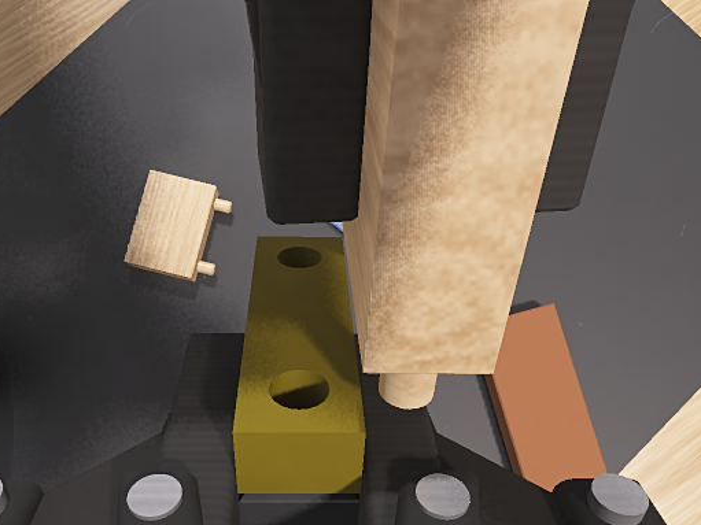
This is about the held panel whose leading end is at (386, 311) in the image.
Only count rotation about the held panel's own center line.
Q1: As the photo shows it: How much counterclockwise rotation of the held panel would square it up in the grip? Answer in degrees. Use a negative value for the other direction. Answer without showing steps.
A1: 6

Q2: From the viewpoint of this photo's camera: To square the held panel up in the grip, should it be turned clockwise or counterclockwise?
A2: Counterclockwise

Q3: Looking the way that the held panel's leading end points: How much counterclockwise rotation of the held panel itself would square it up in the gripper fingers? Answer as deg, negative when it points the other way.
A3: 6
